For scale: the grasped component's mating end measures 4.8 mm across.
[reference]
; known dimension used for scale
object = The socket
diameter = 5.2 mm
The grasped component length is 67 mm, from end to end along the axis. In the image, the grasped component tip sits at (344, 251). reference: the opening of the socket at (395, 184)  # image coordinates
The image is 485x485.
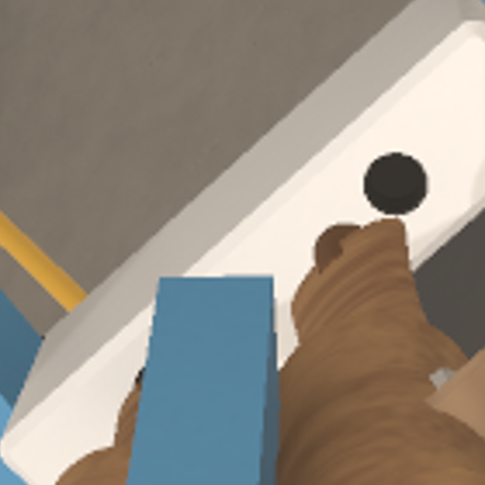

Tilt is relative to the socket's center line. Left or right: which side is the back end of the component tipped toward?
Right

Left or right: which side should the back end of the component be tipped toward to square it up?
Left

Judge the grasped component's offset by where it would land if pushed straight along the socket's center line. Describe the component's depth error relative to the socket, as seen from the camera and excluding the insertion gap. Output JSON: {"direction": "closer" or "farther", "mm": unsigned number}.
{"direction": "closer", "mm": 1.4}

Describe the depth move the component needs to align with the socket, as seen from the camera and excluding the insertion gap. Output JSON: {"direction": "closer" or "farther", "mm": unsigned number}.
{"direction": "farther", "mm": 1.4}

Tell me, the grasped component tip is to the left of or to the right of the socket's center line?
Left

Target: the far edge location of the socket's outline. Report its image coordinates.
(395, 212)

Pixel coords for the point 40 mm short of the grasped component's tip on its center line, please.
(384, 460)

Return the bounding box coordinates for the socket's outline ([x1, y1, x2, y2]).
[366, 156, 425, 212]

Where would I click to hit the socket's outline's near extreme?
(396, 155)

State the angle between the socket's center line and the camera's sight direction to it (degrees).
16°

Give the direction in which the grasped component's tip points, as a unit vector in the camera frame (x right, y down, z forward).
[-0.07, -0.22, 0.97]

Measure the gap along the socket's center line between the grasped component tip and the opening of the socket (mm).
23.5 mm

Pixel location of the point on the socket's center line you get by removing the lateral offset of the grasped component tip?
(398, 269)

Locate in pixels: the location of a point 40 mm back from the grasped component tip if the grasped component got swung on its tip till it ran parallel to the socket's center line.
(334, 462)

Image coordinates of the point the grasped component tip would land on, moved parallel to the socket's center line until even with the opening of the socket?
(348, 168)
